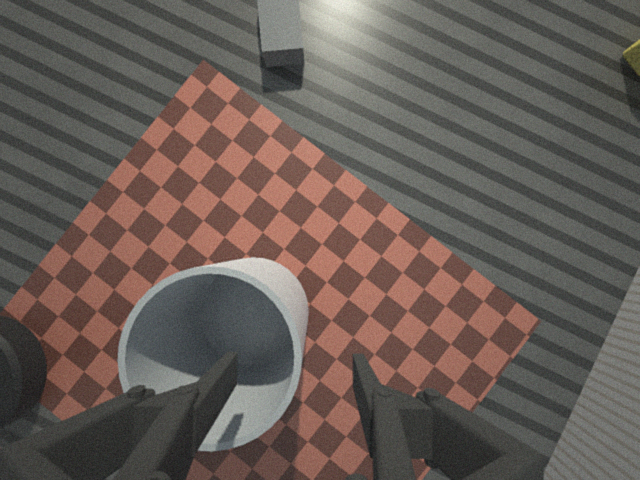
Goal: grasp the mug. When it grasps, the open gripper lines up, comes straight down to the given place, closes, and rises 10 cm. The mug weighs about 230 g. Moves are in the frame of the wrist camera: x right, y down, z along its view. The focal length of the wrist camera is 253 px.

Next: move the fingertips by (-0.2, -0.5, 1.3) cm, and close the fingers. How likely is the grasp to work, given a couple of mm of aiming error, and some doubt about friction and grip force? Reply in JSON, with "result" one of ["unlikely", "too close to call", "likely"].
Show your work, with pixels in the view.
Open fingertips: (241, 345) and (344, 346)
Their height above the table: 7.6 cm
Way in: clear.
The fingers overlap it by 0.6 cm from their tips.
Width at the pads: 0.4 cm
Once gripped, the pads press on it about 10° from head-on.
Weight: about 230 g
Center of mass: (235, 332), 4.6 cm horizontally from the middle of where it's gripped
The pads can hold that.
Answer: {"result": "likely"}
